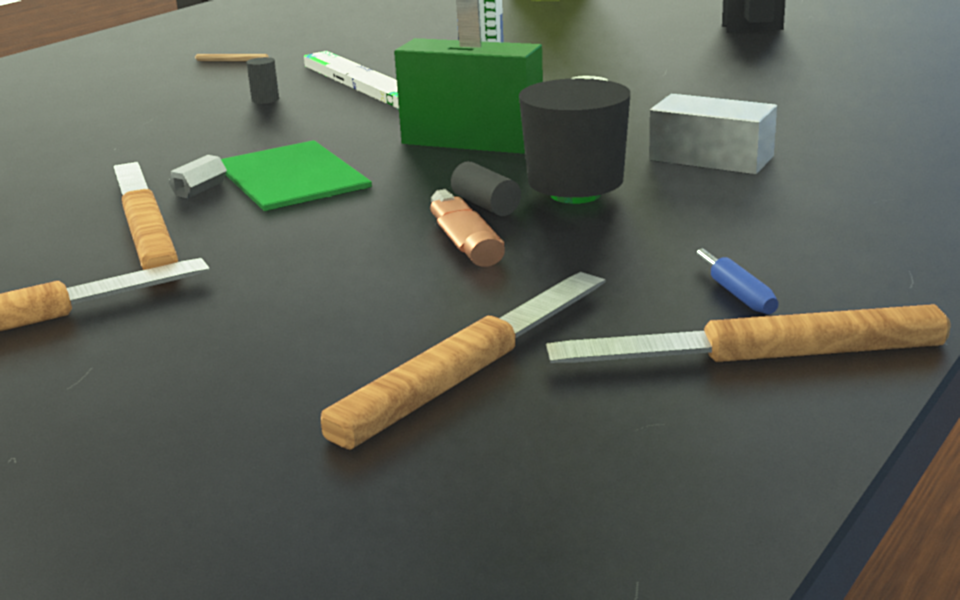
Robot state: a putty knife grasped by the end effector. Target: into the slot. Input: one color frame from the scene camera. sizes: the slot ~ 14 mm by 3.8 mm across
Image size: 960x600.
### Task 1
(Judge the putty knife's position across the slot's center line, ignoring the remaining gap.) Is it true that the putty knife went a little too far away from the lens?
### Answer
No
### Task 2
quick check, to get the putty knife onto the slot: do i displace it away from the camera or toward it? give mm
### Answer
away from the camera, 4 mm
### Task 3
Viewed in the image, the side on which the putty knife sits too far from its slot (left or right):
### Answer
Right
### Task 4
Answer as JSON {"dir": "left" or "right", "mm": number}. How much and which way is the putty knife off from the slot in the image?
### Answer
{"dir": "right", "mm": 5}
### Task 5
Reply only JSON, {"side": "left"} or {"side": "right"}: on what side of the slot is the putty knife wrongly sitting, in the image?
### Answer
{"side": "right"}
